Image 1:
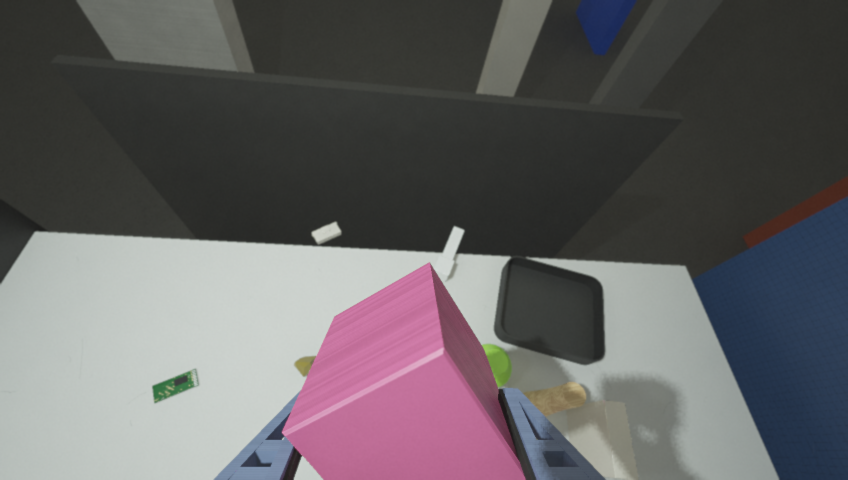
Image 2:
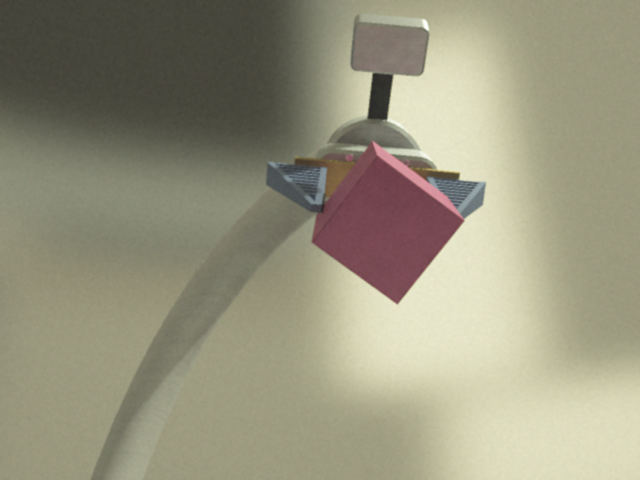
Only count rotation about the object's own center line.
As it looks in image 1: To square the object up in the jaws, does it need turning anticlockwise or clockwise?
clockwise
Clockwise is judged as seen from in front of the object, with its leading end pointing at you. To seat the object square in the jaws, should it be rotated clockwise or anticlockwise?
anticlockwise
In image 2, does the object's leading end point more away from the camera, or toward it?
toward
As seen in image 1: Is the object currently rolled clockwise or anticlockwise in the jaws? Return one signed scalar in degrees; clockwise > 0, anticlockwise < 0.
-31
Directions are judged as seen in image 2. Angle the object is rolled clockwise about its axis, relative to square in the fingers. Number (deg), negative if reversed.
31
